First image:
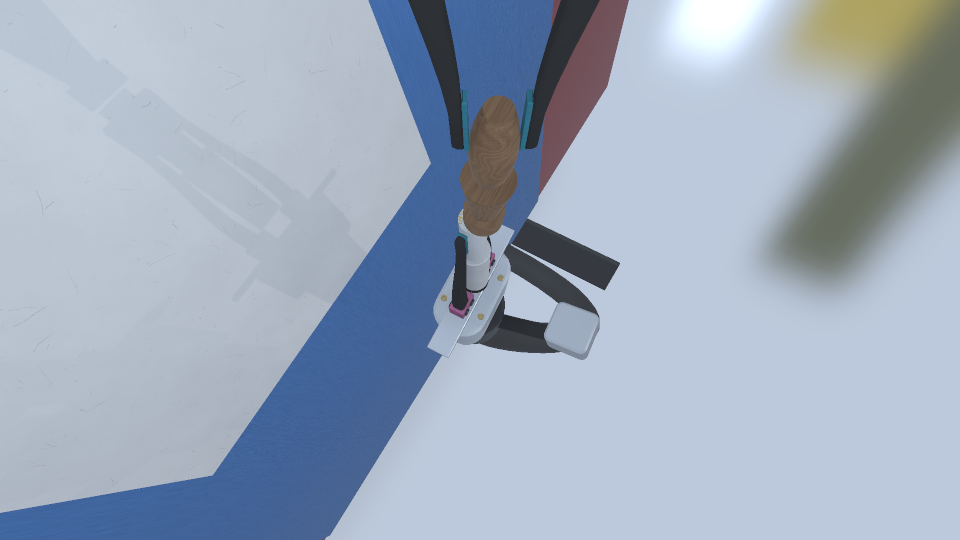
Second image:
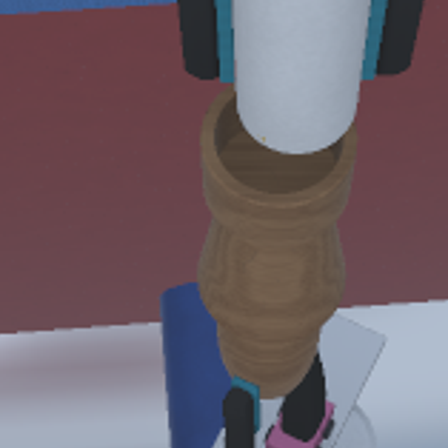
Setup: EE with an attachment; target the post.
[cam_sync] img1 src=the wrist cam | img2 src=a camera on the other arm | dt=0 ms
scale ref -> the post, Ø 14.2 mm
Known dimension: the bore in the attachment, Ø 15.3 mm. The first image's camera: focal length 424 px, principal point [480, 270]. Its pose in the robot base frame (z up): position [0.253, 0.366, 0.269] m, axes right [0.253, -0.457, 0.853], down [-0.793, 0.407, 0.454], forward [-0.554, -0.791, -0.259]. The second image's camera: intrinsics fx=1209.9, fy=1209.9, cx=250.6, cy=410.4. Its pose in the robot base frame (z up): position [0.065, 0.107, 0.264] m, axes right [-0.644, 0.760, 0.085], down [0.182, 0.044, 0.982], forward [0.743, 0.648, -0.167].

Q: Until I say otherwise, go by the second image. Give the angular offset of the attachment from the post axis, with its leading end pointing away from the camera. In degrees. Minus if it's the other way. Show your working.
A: Leading end at [278, 136]
50 mm back along its center line: [269, 310]
If it were straight, that would be at [276, 297]
The difference has a component of 13.3 px nearer to the camera
At about 5.93 px/mm, that's 13.3 / 5.93 = 2.2 mm
Its rear end leans asin(2.2 / 50) = 3° that way, so its leading end points further from the camera
Answer: 3
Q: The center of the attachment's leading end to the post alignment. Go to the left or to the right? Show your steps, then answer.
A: Leading end at [278, 136], post at [296, 99]
Gap along the axis ≈ 1.3 mm
Pushed straight on, it lands at [279, 131]
Its miss has a component of 16.8 px to the left
Scale that way ≈ 8.53 px/mm
Offset = 16.8 / 8.53 = 2.0 mm
Answer: right
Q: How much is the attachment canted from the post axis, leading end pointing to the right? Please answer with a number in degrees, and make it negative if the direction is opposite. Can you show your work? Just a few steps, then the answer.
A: Leading end at [278, 136]
50 mm back along its center line: [269, 310]
If it were straight, that would be at [276, 297]
The difference has a component of 5.9 px to the left
At about 6.37 px/mm, that's 5.9 / 6.37 = 0.9 mm
Its rear end leans asin(0.9 / 50) = 1° that way, so its leading end points to the right
Answer: 1
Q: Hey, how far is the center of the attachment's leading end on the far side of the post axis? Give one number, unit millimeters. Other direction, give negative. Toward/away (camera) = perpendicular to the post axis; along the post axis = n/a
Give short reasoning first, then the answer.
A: The second image: leading end at [278, 136], post at [296, 99]
The first image: leading end at [483, 218], post at [473, 219]
Let g be the gap along the axis, d the offset away from the second image's camera, and s the offset to the right in the second image
s ≈ -2.0 mm
In the second image it looks 4.3 mm out along the axis: 0.52 g - 0.85 d - 0.01 s = 4.3
In the first image it looks 0.5 mm out along the axis: 0.39 g + 0.4 d - 0.83 s = 0.5
Solving: g = 1.3 mm, d = -4.2 mm
Answer: -4.2
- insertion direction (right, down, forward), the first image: [0.00, 0.28, 0.96]
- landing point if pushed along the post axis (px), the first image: [482, 219]
